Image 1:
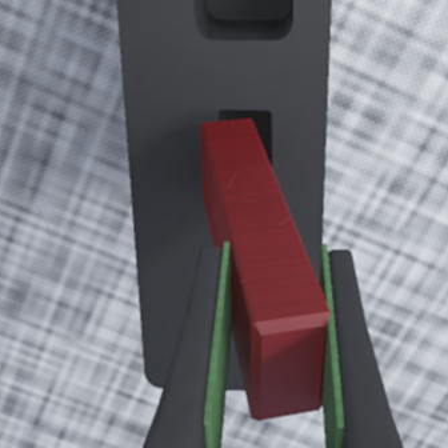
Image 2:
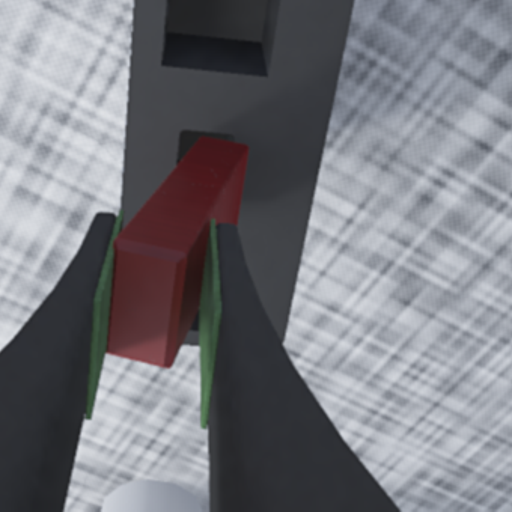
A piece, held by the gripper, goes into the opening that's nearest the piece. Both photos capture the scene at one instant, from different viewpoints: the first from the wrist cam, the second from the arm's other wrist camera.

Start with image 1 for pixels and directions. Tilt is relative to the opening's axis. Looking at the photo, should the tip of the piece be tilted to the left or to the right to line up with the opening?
To the right.
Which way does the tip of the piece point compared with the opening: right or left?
Left
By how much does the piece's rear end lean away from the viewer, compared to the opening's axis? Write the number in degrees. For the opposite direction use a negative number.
7
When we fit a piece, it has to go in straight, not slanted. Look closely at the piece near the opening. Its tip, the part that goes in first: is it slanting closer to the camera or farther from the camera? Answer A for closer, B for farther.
A
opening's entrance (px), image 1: [244, 153]
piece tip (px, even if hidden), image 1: [226, 157]
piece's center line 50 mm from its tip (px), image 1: [277, 328]
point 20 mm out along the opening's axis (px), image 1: [239, 193]
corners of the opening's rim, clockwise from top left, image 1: [217, 110], [271, 111], [270, 195], [219, 194]
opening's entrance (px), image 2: [202, 172]
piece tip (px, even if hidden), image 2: [219, 180]
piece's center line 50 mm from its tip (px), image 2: [157, 282]
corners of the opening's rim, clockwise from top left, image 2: [180, 130], [233, 135], [222, 212], [172, 208]
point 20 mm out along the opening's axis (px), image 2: [201, 221]
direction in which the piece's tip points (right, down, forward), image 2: [0.21, -0.27, 0.94]
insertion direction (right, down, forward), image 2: [0.00, -0.45, 0.89]
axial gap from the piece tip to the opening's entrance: 2.5 mm
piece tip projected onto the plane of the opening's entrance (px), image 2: [219, 174]
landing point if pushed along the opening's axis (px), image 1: [227, 153]
